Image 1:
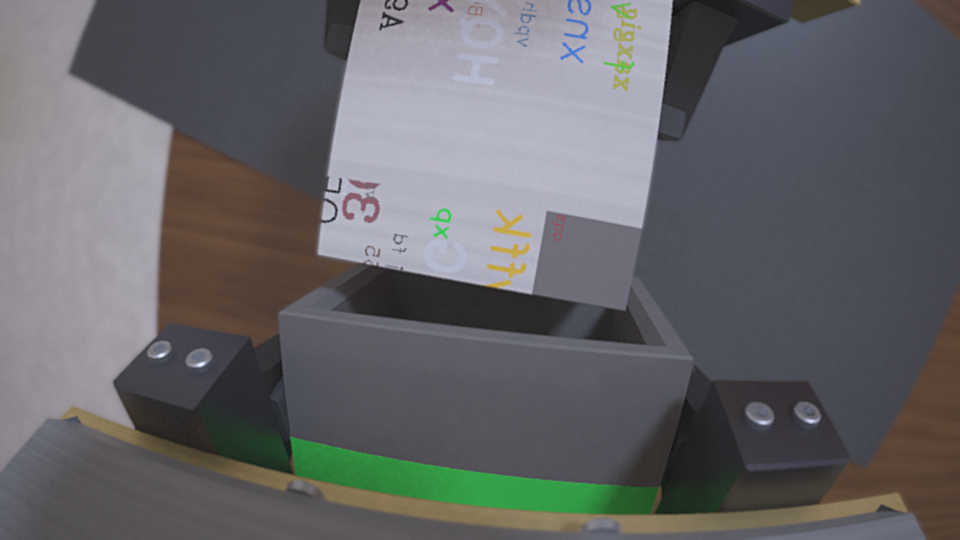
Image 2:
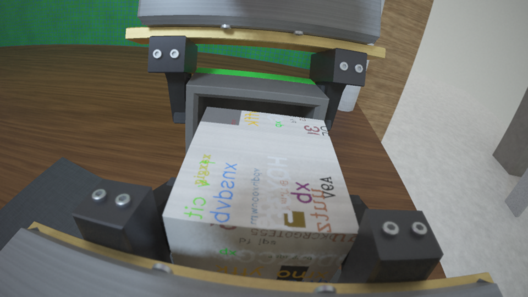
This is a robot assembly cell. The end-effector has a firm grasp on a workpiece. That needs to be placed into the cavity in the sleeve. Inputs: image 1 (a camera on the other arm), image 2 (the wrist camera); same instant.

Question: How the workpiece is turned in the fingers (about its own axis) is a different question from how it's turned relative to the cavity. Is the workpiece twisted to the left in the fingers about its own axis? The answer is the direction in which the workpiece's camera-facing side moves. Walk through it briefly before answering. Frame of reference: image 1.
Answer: Across its leading end, its midline runs from (354, 245) to (609, 291)
Square in the fingers, that would run from (351, 246) to (606, 289)
So it's rolled about 5° to the left
Final answer: Yes

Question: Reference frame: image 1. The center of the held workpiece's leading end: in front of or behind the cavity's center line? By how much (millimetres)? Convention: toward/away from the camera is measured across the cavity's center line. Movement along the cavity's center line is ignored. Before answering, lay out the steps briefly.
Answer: Image 1: leading end at (478, 268), cavity at (494, 291)
Image 2: leading end at (261, 146), cavity at (253, 140)
Let g be the gap along the axis, d the offset away from image 1's camera, and s the offset to the right in image 1
s ≈ -3.5 mm
In image 1 it looks 4.3 mm out along the axis: 0.96 g + 0.28 d + 0.01 s = 4.3
In image 2 it looks 3.4 mm out along the axis: 0.46 g + 0.88 d - 0.09 s = 3.4
Solving: g = 4.1 mm, d = 1.4 mm
Final answer: Behind, 1.4 mm

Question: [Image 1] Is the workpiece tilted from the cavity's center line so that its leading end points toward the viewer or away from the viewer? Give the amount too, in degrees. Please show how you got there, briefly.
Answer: If it were straight, the workpiece would be seen about 76° from end-on
It's seen about 81° from end-on
Its rear end leans 81 - 76 = 5° away from the viewer, so its leading end points toward the viewer
Final answer: Toward, 5 degrees

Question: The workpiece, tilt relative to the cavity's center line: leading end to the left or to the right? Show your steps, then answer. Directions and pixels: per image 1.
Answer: Leading end at (478, 268)
50 mm back along its center line: (519, 24)
If it were straight, that would be at (495, 14)
The difference has a component of 24.0 px to the right
At about 5.12 px/mm, that's 24.0 / 5.12 = 4.7 mm
Its rear end leans asin(4.7 / 50) = 5° that way, so its leading end points to the left
Final answer: Left
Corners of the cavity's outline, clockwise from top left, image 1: (322, 305), (391, 257), (619, 280), (652, 341)
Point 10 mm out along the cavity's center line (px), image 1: (498, 241)
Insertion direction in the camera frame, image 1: [-0.07, 0.97, 0.24]
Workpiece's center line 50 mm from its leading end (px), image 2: (258, 230)
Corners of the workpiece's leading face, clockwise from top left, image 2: (207, 106), (323, 120), (306, 180), (206, 169)
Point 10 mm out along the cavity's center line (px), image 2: (254, 150)
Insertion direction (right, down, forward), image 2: [-0.08, -0.49, 0.87]
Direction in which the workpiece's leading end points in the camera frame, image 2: [0.01, -0.57, 0.82]
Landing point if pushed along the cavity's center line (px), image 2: (260, 142)
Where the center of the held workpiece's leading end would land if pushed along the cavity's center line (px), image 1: (477, 288)

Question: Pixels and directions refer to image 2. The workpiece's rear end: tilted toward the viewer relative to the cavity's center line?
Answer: No

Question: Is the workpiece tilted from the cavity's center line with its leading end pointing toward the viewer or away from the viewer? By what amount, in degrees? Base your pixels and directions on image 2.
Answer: Toward, 5 degrees
